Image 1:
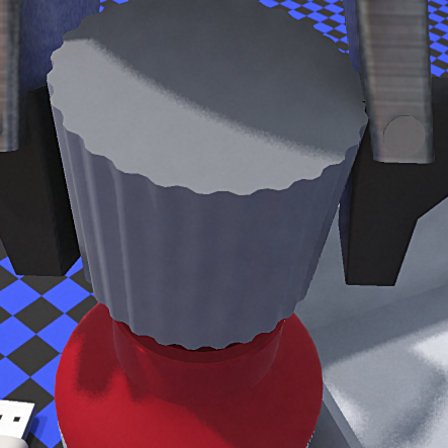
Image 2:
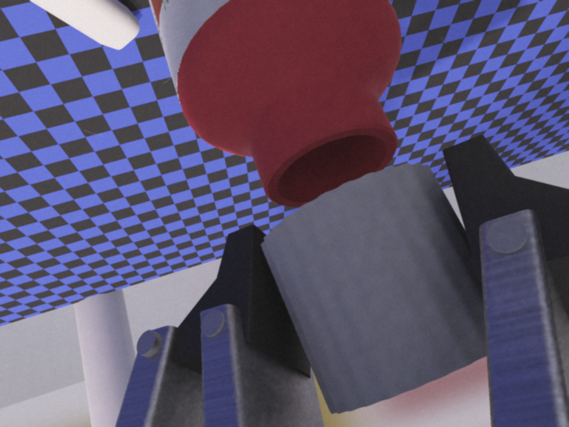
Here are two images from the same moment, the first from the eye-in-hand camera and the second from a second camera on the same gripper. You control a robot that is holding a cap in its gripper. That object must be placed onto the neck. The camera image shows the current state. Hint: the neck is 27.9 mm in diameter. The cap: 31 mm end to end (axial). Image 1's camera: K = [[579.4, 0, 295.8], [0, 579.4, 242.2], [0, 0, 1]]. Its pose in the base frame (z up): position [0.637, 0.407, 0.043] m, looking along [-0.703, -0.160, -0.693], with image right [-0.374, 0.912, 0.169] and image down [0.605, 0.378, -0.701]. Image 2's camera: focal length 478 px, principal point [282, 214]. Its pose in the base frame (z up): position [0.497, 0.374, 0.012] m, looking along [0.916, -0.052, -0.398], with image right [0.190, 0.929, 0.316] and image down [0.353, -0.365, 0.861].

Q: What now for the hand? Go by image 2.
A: Tilt the cap's rear end 3° to the left and 7° toward the viewer, pivoting on its leading end. Move the cap 1 mm to the right and 1 mm away from the viewer. Then guide it straight on.

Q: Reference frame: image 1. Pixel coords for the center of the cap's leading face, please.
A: [202, 246]

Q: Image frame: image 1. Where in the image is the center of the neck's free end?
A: [202, 291]

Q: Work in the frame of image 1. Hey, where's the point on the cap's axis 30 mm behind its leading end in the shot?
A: [216, 82]

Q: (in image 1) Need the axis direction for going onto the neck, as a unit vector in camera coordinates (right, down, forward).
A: [-0.17, 0.70, 0.69]

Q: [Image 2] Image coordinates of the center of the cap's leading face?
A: [345, 212]

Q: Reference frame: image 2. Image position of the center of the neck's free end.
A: [332, 171]

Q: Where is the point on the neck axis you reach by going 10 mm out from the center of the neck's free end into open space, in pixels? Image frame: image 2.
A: [351, 215]

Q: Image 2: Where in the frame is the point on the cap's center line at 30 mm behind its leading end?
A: [420, 367]

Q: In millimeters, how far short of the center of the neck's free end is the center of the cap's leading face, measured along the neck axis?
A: 9 mm

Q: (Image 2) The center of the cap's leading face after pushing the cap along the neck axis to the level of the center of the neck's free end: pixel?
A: [328, 171]

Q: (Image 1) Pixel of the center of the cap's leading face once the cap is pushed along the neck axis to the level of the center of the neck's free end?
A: [199, 286]

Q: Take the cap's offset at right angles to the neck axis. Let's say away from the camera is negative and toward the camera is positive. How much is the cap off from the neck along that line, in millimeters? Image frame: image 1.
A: -1 mm

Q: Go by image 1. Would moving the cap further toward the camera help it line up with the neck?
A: Yes
